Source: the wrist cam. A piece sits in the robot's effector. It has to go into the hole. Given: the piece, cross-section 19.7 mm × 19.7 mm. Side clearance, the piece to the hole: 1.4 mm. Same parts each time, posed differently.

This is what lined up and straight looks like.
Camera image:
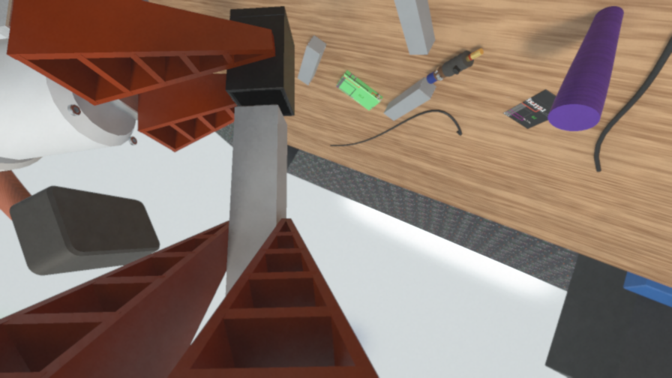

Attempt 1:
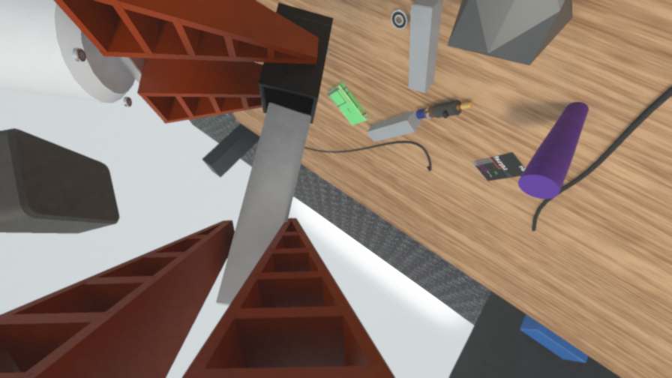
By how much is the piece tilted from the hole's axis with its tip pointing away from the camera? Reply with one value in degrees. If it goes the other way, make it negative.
-1.8
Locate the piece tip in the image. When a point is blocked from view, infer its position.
(287, 116)
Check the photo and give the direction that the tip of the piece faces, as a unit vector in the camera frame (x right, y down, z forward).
[0.19, -0.96, 0.21]

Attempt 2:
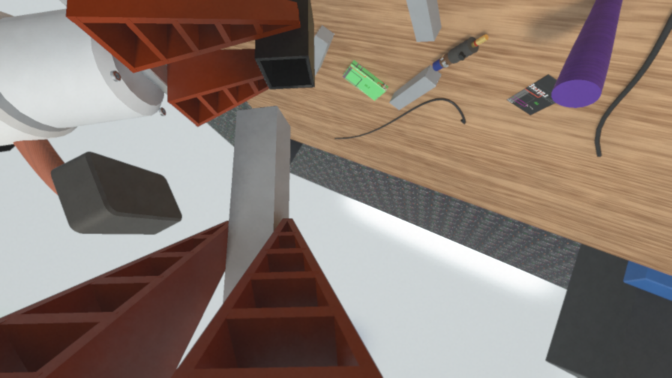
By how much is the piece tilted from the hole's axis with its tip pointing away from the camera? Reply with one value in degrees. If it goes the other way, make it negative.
2.7
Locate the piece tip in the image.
(265, 117)
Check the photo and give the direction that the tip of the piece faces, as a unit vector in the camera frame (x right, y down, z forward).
[-0.03, -0.97, 0.26]

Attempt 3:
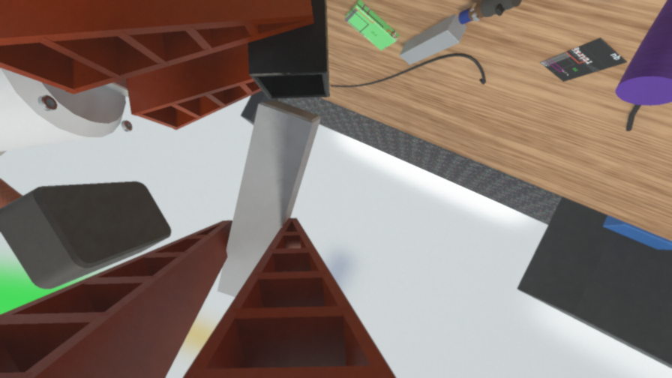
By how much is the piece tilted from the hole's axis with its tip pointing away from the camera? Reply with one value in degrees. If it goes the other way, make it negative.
-23.6
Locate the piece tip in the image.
(293, 109)
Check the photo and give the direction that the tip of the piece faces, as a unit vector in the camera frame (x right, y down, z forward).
[0.32, -0.88, -0.36]
